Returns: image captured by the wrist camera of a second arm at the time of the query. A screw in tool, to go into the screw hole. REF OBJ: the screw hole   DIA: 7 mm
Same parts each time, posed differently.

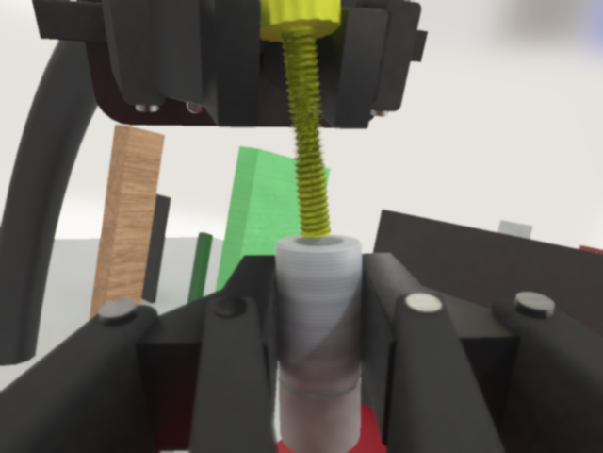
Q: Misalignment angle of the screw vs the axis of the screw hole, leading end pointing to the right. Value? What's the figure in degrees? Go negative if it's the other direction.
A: 4

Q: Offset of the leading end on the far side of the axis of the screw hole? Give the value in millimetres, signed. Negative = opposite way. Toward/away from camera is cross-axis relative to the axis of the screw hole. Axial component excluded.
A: 1.8

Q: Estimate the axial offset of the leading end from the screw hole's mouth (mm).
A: 1.0

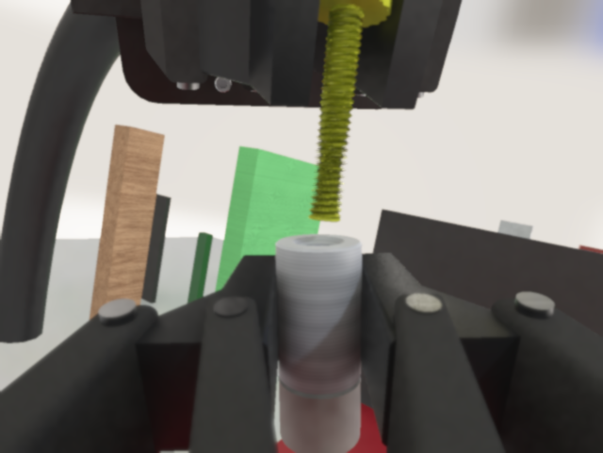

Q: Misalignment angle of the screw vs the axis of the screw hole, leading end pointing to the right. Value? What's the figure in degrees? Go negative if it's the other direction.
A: -6

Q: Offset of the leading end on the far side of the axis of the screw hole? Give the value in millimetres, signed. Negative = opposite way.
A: -1.0

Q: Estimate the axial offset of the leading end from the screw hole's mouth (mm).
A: 4.1

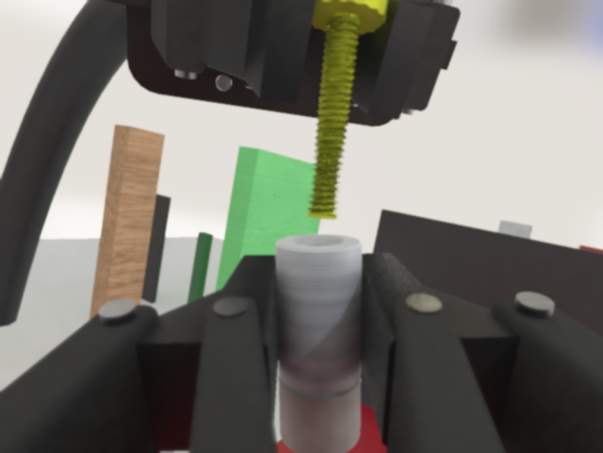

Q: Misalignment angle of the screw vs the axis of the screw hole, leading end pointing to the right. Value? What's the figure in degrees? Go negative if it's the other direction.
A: -7

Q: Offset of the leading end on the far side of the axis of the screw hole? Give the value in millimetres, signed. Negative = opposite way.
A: 1.7

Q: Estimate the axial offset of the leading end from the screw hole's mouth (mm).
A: 4.1

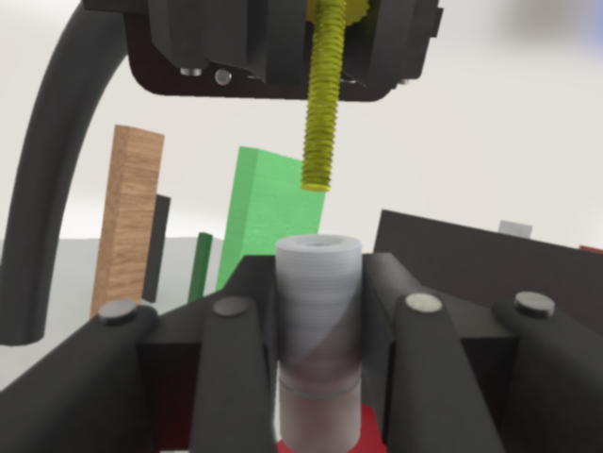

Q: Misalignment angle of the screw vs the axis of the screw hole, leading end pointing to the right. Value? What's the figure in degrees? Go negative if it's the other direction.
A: -5

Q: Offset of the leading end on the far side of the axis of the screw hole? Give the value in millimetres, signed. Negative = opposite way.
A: 2.0

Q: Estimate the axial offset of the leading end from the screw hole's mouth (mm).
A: 9.2
